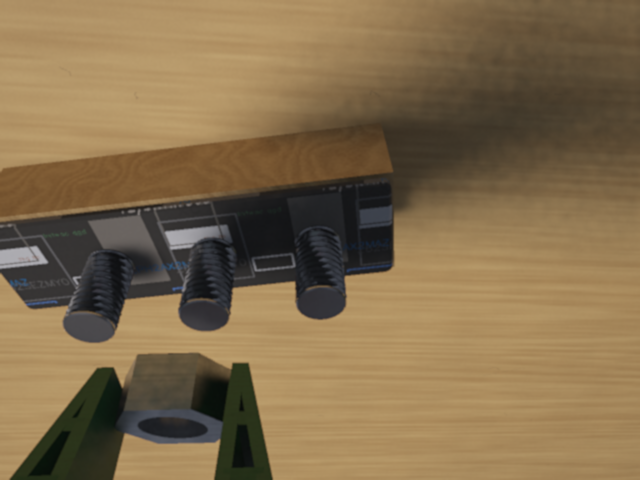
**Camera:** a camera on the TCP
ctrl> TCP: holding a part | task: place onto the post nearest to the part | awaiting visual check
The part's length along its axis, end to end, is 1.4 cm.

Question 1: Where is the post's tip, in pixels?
(203, 317)
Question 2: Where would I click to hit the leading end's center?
(182, 374)
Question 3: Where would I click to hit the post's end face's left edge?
(179, 314)
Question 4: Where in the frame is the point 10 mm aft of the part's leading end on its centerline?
(175, 413)
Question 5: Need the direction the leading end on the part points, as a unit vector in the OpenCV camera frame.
[-0.01, -0.79, 0.61]
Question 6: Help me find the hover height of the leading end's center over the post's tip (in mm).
24.6
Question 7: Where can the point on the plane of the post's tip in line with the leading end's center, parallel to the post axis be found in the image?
(195, 300)
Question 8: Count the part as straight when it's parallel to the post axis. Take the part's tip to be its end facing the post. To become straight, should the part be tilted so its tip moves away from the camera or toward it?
It should be tilted so its tip moves away from the camera.
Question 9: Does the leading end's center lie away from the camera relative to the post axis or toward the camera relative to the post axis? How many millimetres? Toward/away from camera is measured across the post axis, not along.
7.4 mm toward
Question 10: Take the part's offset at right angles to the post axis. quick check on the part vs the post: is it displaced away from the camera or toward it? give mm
toward the camera, 7.4 mm
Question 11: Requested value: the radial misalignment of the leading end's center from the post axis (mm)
8.1
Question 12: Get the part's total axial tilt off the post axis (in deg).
9
